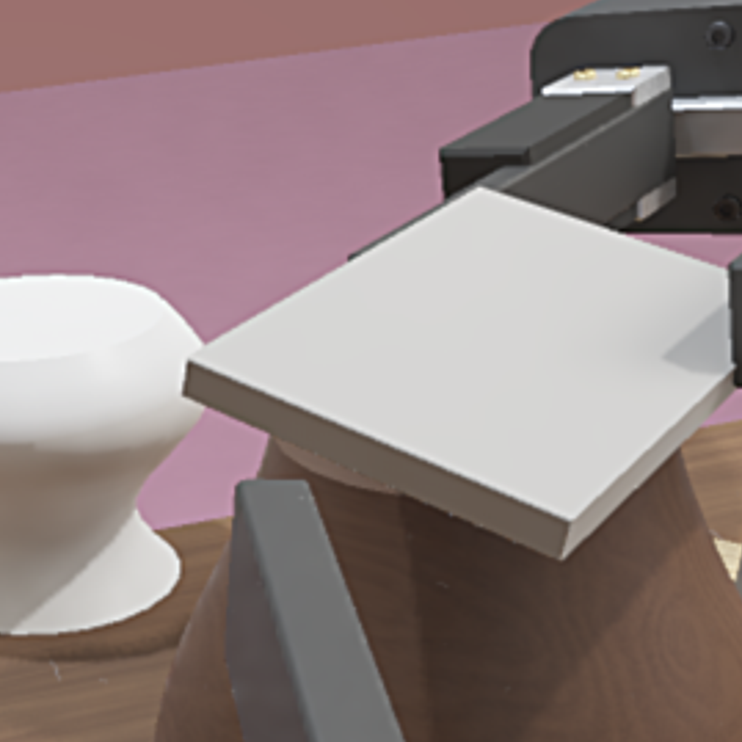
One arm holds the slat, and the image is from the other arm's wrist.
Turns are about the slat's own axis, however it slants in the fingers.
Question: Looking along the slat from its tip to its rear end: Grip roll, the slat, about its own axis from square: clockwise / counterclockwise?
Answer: Clockwise
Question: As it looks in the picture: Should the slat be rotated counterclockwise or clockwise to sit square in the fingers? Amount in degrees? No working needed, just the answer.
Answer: 19° counterclockwise
